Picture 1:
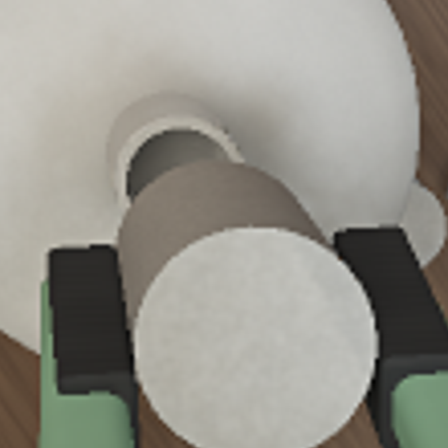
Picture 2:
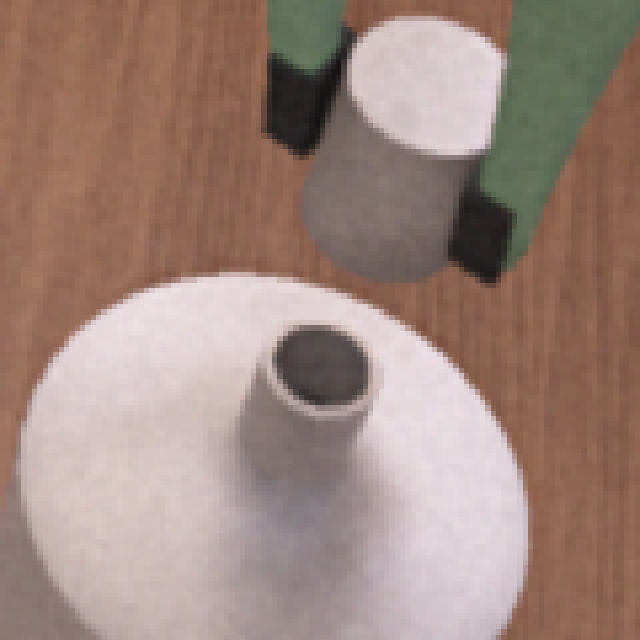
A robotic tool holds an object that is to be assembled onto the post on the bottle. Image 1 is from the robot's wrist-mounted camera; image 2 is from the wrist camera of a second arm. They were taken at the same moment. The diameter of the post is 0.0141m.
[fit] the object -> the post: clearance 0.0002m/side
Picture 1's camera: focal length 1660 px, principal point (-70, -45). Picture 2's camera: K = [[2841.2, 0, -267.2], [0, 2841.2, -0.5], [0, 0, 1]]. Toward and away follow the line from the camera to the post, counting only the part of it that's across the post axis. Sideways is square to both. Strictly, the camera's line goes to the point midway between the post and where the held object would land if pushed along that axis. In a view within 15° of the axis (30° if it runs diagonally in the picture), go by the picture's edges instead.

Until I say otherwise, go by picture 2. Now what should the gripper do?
It's lined up and straight, so guide it straight on.
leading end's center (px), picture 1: (215, 258)
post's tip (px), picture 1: (180, 182)
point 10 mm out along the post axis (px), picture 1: (190, 204)
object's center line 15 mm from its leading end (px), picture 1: (238, 310)
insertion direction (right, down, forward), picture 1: [0.05, -0.09, 0.99]
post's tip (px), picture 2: (322, 366)
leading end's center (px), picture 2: (381, 217)
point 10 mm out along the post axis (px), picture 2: (340, 318)
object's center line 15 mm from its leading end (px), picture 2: (414, 134)
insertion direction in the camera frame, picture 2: [-0.06, 0.64, 0.77]
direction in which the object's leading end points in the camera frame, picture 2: [-0.06, 0.64, 0.77]
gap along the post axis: 30.1 mm
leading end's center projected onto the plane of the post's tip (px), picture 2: (322, 366)
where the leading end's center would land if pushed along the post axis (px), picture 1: (180, 182)
